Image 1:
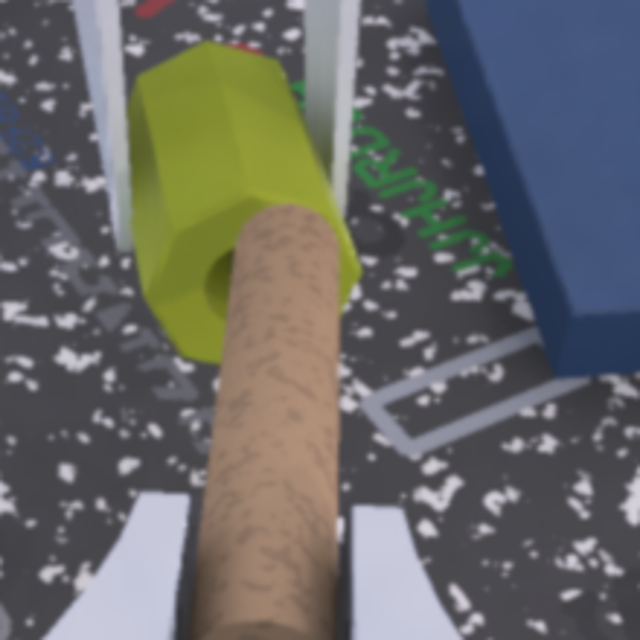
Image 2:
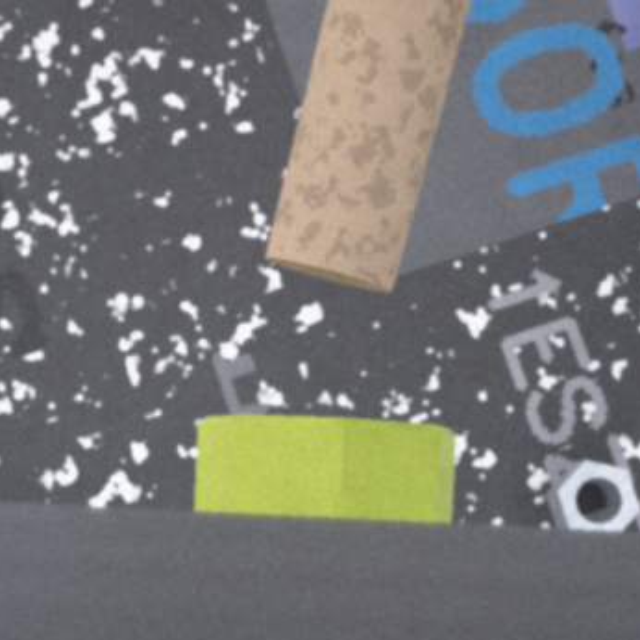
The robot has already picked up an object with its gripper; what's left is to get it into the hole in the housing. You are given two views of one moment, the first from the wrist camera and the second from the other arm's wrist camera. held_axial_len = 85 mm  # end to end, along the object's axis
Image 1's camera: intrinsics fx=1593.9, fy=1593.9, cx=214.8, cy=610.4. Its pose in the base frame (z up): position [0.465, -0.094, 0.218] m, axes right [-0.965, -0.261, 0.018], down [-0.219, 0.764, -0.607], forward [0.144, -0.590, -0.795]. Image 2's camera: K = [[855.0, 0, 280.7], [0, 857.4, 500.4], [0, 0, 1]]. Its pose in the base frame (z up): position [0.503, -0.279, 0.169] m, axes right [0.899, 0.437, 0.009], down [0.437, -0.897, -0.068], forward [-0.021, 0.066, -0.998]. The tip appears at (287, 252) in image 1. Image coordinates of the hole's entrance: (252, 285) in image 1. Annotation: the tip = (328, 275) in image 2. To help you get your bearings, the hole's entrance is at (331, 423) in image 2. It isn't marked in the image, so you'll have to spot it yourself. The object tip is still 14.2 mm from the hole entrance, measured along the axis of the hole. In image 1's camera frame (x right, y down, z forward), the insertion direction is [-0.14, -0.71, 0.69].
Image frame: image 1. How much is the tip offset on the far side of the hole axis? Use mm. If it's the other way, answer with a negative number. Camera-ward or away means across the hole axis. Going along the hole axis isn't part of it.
-13.3

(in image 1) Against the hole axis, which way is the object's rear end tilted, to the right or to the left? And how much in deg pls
Left, 9.1°

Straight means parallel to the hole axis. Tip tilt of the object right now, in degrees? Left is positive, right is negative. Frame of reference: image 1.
-9.1°

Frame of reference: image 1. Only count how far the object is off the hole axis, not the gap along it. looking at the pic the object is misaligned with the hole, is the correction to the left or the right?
to the left

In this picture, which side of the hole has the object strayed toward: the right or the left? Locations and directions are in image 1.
It has strayed toward the right.

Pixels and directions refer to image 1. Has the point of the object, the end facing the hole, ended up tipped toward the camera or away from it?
Away from it

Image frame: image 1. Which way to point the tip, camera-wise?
Toward the camera.
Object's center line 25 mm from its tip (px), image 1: (281, 346)
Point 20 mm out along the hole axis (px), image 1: (276, 372)
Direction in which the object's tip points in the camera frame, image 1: [0.06, -0.61, 0.79]
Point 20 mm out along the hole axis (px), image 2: (340, 252)
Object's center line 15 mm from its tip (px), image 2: (368, 121)
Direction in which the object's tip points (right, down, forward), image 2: [-0.25, 0.95, 0.19]
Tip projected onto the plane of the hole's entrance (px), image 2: (321, 416)
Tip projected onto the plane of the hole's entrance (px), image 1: (268, 193)

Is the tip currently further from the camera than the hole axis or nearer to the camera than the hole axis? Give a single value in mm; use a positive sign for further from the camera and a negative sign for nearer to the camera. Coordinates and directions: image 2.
-14.4

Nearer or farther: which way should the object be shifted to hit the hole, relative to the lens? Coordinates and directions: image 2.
Farther

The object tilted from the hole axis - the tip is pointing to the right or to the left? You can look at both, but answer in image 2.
Left

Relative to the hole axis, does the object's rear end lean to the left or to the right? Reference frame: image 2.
Right

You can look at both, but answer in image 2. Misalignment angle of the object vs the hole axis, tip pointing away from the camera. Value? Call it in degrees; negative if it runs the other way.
7.7
